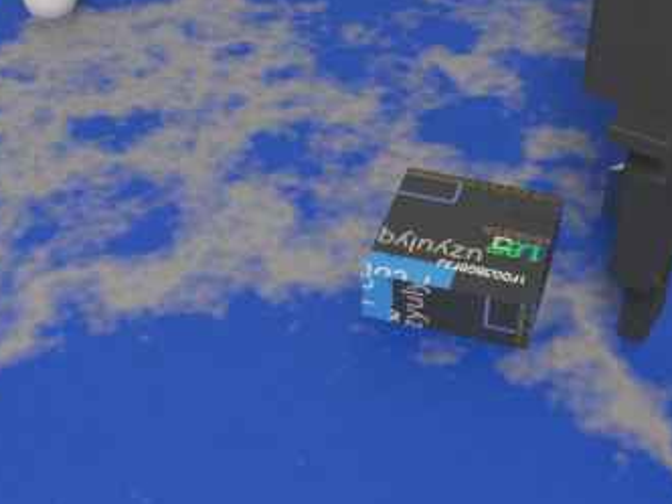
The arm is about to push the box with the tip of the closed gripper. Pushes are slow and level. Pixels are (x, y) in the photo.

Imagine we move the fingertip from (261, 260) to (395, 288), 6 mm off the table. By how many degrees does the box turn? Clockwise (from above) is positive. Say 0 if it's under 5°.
-9
